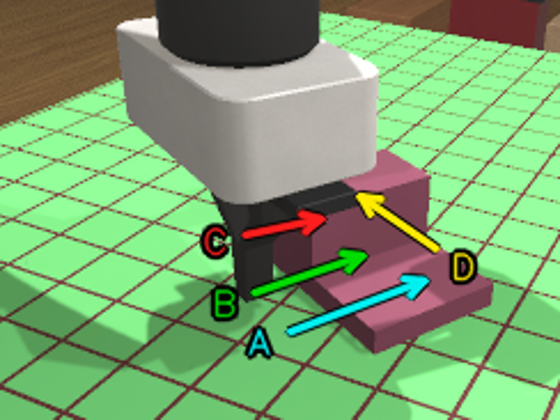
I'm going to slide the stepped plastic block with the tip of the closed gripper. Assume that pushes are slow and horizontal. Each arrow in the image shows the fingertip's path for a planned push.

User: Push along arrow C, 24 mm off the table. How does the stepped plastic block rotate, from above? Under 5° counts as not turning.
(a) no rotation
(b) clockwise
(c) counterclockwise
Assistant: b
